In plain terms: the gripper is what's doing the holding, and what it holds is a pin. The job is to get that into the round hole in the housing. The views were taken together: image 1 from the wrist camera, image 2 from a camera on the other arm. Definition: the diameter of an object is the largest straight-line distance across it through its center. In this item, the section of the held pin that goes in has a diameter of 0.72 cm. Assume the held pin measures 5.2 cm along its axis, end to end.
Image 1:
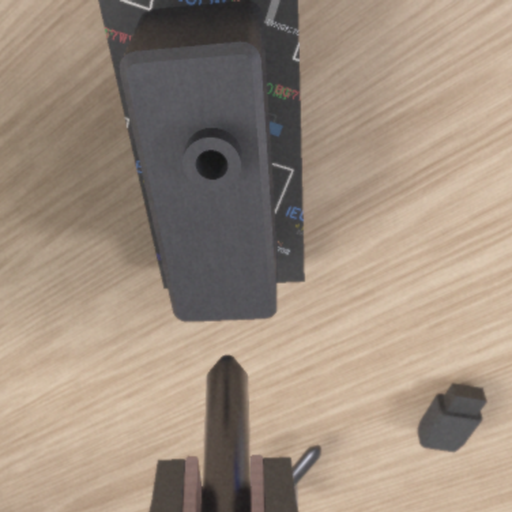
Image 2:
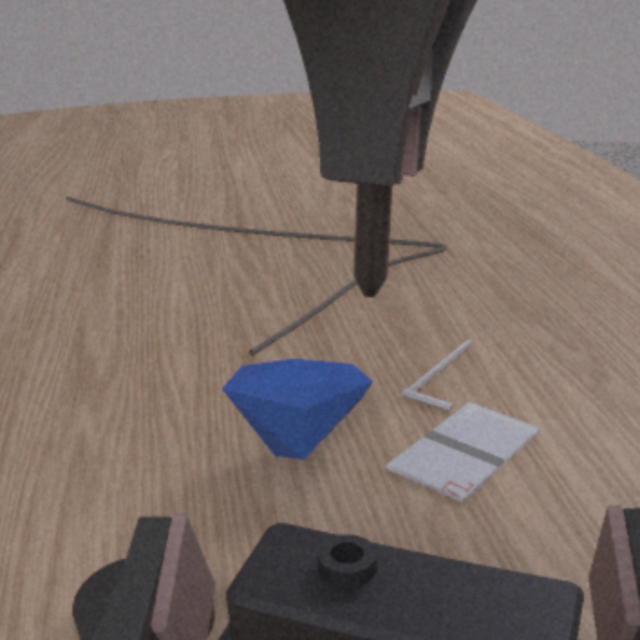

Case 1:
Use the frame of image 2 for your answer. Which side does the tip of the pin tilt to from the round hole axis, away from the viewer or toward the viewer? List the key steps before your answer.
If it were straight, the pin would be seen about 67° from end-on
It's seen about 69° from end-on
Its tail end leans 69 - 67 = 2° away from the viewer, so its tip points toward the viewer
So: toward

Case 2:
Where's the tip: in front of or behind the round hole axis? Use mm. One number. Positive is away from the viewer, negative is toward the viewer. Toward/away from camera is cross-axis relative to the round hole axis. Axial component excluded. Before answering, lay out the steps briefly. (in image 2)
Image 2: tip at (369, 295), round hole at (347, 552)
Image 1: tip at (227, 360), round hole at (211, 165)
Let g be the gap along the axis, d the offset away from image 2's camera, and s the offset to the right in image 2
s ≈ 4.2 mm
In image 2 it looks 53.1 mm out along the axis: 0.76 g + 0.65 d - 0.01 s = 53.1
In image 1 it looks 32.0 mm out along the axis: 0.49 g - 0.47 d + 0.74 s = 32.0
Solving: g = 64.8 mm, d = 6.0 mm
So: 6.0

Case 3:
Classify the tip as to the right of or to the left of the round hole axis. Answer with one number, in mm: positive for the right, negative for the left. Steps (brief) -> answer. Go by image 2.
Tip at (369, 295), round hole at (347, 552)
Gap along the axis ≈ 64.8 mm
Pushed straight in, it lands at (364, 536)
Its miss has a component of 17.3 px to the right
Scale that way ≈ 4.08 px/mm
Offset = 17.3 / 4.08 = 4.2 mm
So: 4.2

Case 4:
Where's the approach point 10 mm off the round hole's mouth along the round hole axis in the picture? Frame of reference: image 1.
(208, 186)

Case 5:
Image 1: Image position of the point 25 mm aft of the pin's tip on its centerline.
(226, 482)

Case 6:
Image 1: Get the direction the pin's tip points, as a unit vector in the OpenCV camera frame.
[0.01, -0.71, 0.70]

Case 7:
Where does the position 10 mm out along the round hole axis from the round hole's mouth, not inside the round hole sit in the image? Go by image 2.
(347, 520)

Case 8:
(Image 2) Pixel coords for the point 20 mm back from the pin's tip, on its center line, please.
(373, 202)

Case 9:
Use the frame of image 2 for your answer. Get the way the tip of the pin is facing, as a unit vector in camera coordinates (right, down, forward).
[-0.05, 0.90, 0.44]

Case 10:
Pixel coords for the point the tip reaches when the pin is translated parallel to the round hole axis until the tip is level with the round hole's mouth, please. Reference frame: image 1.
(242, 170)
